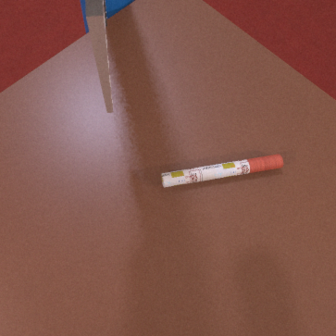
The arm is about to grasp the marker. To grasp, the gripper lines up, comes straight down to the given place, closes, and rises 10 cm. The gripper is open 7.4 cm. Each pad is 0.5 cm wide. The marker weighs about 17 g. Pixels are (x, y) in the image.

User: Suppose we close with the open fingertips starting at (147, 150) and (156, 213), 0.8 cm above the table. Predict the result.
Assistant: The fingers miss it, and close on air.
